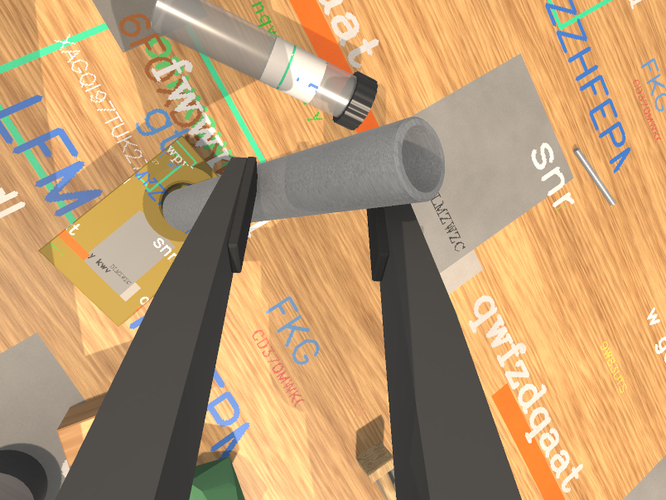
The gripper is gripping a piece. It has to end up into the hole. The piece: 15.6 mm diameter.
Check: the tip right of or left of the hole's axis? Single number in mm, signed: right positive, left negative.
-0.2

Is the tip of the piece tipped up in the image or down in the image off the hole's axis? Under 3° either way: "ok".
Down

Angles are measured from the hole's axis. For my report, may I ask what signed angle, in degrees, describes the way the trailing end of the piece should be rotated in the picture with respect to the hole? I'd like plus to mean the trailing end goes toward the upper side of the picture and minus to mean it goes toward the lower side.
-5°

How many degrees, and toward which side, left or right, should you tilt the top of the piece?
23 degrees, left

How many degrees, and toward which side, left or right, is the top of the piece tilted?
23 degrees, right

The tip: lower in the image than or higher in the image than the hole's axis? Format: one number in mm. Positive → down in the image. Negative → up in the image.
2.3

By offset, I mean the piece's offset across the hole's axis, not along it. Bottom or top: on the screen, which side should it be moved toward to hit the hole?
top
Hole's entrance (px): (183, 203)
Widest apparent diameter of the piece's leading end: 42 px
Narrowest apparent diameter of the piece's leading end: 39 px
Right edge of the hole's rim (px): (205, 203)
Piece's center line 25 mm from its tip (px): (215, 202)
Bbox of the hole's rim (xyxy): [161, 182, 205, 224]
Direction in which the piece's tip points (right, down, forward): [-0.64, 0.07, 0.76]

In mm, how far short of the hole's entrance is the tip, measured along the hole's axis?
Unclear when looking along the axis: probably 0 to 18 mm. A side view would settle it.
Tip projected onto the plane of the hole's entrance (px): (183, 209)
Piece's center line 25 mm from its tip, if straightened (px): (183, 209)
